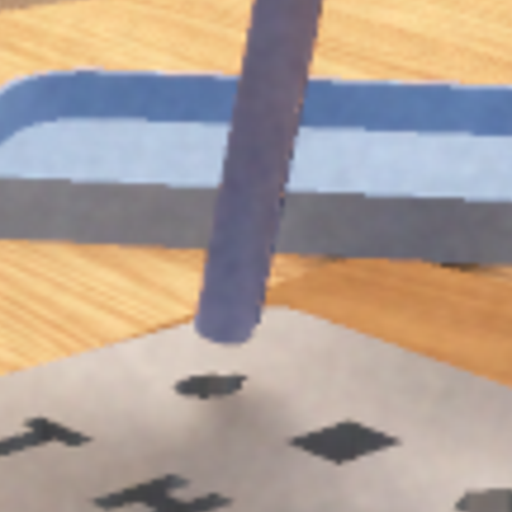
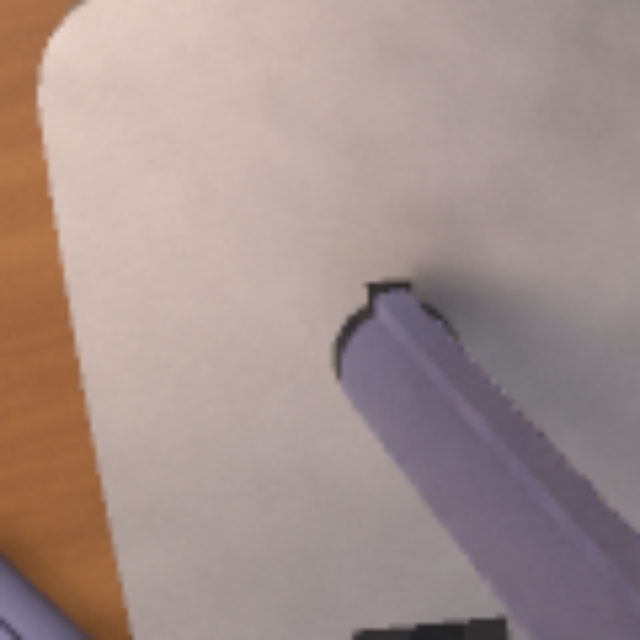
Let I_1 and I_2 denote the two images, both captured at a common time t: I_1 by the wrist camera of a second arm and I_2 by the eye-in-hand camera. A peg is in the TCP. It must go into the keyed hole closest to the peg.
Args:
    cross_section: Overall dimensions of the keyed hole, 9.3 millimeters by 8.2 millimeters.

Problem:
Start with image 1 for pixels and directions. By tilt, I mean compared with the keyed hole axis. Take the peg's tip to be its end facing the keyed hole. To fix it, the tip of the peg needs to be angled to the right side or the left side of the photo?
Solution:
It needs to be angled to the right side.
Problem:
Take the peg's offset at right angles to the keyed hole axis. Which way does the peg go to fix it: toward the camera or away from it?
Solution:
Toward the camera, 1.3 mm.
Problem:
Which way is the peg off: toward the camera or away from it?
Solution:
Away from the camera, 1.3 mm.
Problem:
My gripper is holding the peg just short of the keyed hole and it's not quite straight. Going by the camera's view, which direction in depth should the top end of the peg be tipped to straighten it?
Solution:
Away from the camera
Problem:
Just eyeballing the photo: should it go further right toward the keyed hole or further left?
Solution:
It should go further left.
